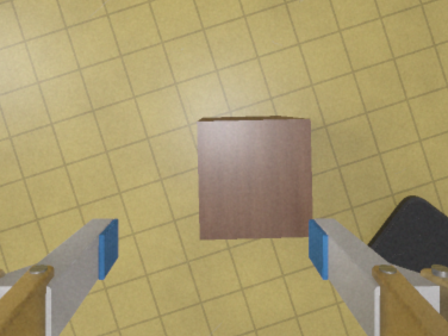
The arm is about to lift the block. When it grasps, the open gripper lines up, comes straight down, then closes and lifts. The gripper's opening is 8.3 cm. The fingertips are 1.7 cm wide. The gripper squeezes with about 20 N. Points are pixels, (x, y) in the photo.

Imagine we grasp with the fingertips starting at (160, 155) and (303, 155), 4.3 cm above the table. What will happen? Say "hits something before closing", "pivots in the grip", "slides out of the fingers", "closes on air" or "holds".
holds
